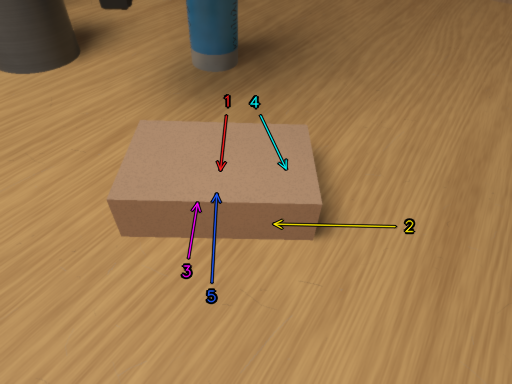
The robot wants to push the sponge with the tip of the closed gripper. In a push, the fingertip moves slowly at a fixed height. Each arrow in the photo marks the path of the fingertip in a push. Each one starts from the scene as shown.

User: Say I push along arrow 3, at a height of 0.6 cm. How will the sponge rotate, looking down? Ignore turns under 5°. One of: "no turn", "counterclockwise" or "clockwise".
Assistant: clockwise

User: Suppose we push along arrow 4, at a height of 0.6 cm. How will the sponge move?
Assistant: It slides, and turns clockwise by about 25° (seen from above).

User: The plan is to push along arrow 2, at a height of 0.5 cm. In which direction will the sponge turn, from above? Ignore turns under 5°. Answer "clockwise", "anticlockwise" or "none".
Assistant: clockwise
